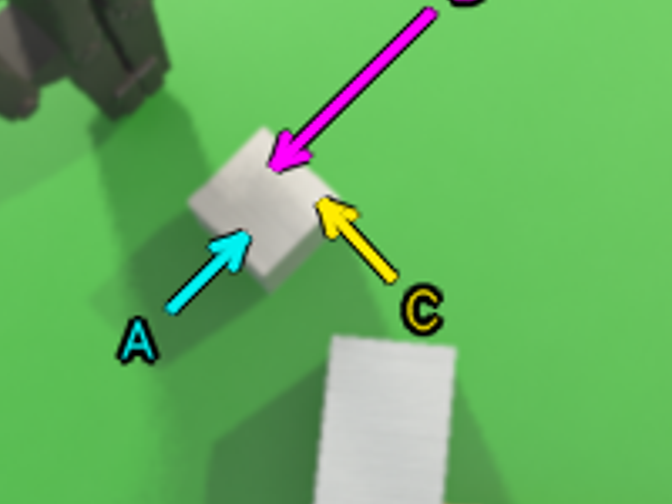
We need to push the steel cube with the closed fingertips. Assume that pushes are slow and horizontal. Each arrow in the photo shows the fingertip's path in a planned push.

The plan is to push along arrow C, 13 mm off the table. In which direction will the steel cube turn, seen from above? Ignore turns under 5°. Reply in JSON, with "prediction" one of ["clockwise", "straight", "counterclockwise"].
{"prediction": "counterclockwise"}
